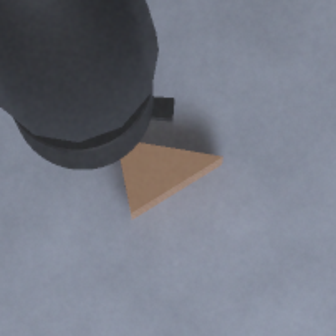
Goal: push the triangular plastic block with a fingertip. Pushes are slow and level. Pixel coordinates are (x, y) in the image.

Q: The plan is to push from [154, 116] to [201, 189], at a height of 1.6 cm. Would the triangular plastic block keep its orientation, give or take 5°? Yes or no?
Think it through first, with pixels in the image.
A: In the image, it goes mostly down.
The center of mass is at [157, 173].
The push's line passes right of the center of mass.
Pushing down, right of the center of mass, turns it clockwise.
Answer: No
